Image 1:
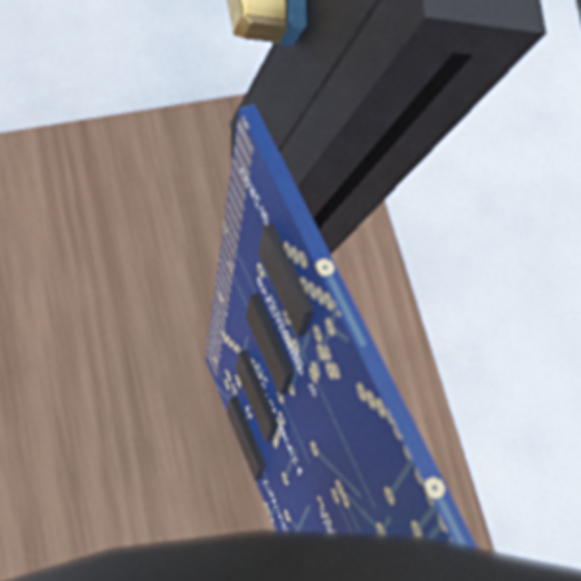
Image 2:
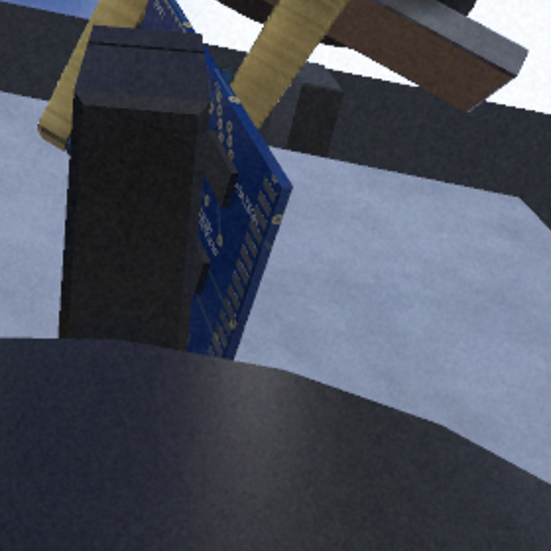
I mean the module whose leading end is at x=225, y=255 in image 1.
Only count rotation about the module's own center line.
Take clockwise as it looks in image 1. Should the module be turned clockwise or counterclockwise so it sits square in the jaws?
Counterclockwise
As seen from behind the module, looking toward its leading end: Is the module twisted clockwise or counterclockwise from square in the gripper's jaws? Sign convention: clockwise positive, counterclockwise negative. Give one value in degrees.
14
